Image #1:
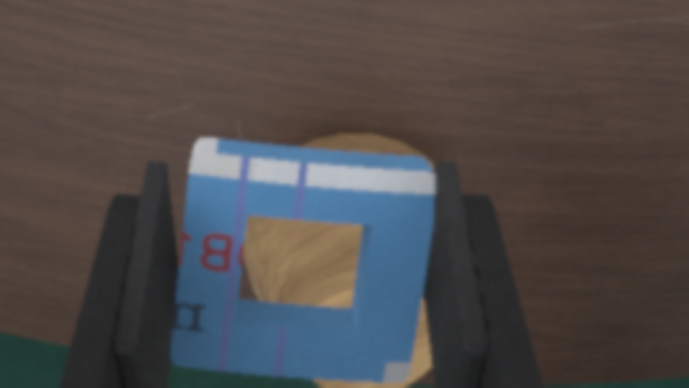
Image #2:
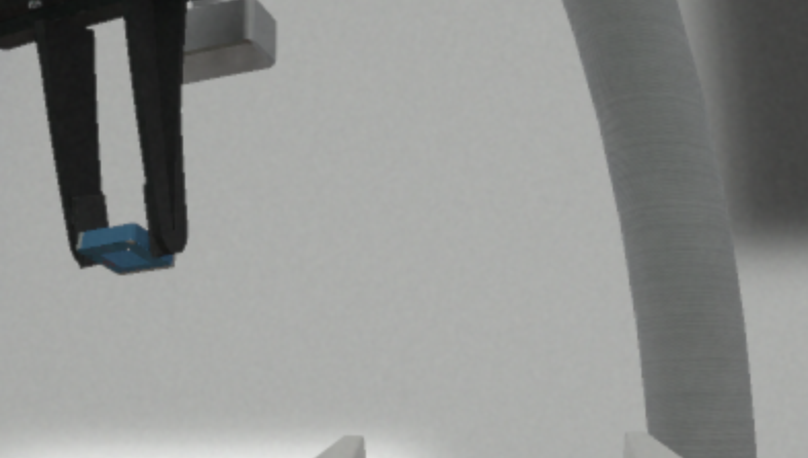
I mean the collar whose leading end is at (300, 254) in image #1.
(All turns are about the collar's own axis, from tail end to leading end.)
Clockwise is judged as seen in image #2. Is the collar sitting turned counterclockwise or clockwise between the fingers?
Counterclockwise

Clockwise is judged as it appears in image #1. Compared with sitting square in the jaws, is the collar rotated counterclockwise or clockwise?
Clockwise

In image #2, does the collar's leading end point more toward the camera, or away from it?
Toward

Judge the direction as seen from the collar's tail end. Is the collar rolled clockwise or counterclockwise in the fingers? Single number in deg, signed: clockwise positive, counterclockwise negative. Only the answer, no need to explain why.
6

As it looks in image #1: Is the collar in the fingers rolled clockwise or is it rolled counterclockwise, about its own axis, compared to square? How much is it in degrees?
6° clockwise
